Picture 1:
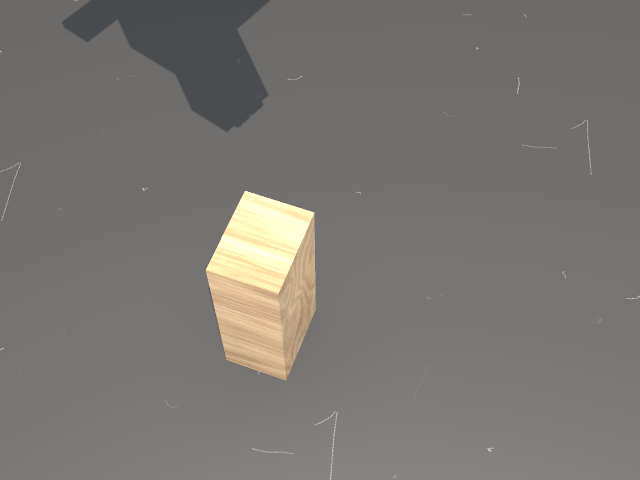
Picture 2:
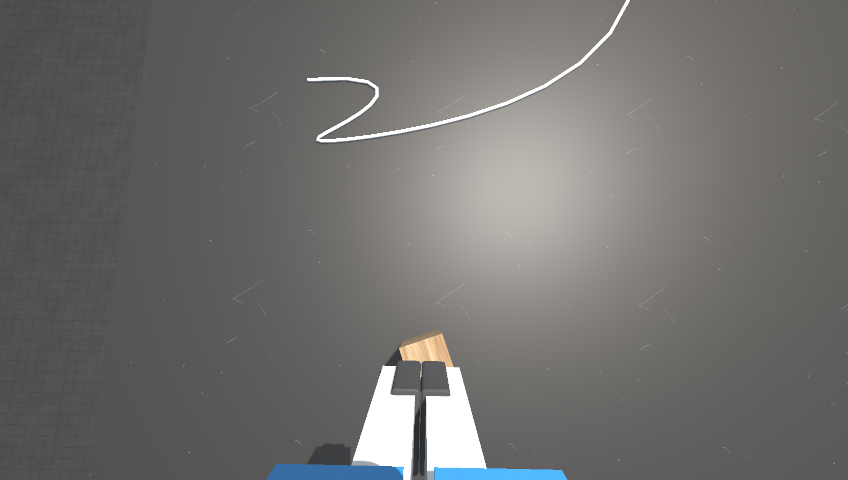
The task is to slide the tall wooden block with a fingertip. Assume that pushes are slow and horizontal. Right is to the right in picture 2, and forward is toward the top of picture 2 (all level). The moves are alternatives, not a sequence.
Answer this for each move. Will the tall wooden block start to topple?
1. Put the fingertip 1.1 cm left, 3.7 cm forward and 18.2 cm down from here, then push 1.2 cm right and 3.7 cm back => Yes.
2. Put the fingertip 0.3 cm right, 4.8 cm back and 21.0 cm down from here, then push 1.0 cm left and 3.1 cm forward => No.
